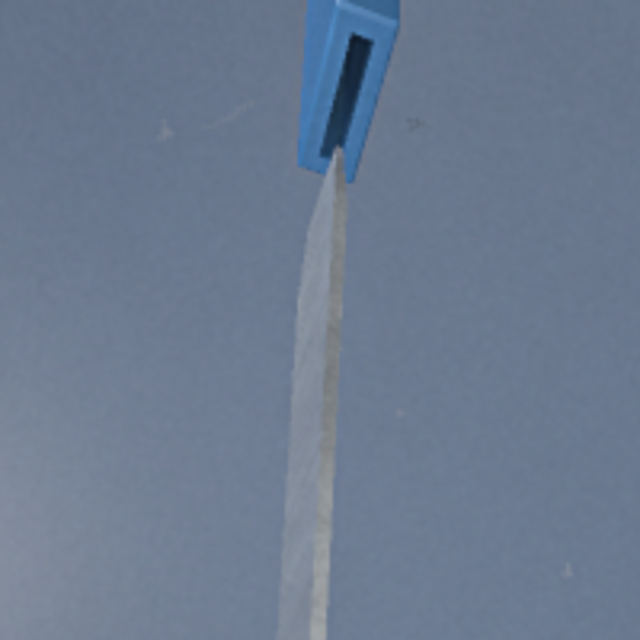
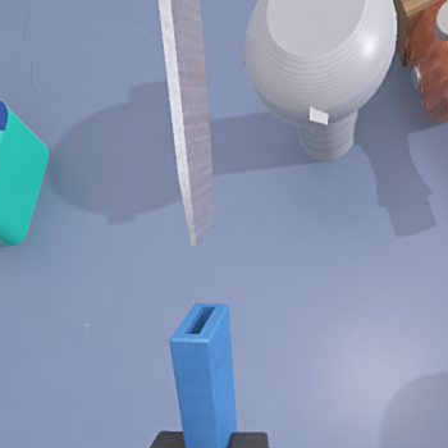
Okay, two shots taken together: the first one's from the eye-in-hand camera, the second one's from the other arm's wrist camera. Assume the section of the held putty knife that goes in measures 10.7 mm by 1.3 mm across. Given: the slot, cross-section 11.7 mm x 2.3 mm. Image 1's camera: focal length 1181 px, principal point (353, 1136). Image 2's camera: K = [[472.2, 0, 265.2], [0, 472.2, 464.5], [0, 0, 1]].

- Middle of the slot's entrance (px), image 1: (345, 101)
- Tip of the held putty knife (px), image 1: (325, 189)
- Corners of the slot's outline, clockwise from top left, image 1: (351, 32), (374, 41), (340, 163), (318, 156)
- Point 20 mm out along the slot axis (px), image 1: (337, 262)
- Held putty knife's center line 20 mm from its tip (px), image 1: (315, 359)
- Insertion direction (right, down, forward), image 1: [0.04, -0.97, 0.24]
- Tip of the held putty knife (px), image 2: (202, 239)
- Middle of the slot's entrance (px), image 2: (200, 319)
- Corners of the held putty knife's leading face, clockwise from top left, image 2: (191, 246), (208, 232), (213, 233), (196, 246)
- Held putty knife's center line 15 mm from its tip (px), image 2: (190, 108)
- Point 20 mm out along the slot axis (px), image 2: (185, 173)
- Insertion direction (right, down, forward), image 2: [0.02, 0.79, 0.62]
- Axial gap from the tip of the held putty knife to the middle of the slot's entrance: 12 mm
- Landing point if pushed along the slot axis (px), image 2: (210, 319)
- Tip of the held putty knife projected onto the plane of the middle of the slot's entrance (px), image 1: (330, 95)
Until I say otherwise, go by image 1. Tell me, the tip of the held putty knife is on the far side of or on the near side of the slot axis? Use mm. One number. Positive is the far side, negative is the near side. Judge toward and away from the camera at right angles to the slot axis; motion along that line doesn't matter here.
0
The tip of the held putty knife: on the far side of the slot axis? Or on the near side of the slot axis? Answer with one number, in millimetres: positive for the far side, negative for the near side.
0
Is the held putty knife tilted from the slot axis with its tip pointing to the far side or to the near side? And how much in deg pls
0.0°
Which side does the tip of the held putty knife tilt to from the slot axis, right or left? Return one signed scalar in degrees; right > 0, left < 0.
0.0
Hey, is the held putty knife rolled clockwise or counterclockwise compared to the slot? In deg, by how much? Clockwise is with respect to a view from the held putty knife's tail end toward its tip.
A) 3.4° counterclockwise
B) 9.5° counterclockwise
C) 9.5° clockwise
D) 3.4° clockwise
D
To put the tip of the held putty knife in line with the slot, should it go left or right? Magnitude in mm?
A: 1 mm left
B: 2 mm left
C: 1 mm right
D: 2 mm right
D
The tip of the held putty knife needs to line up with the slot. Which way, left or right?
Right
